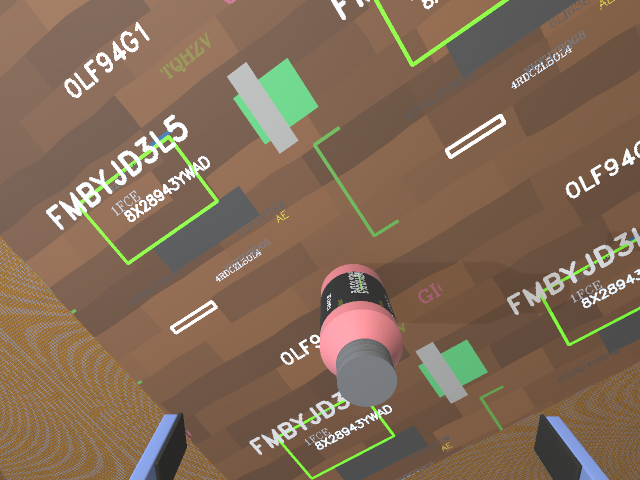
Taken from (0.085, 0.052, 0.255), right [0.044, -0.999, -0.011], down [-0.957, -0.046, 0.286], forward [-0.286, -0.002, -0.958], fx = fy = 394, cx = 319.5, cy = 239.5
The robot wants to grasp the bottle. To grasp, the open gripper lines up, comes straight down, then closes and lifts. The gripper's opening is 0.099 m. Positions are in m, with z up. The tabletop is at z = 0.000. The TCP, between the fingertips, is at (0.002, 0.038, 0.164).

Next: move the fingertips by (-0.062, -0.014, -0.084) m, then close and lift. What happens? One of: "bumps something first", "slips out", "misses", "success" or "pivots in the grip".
misses
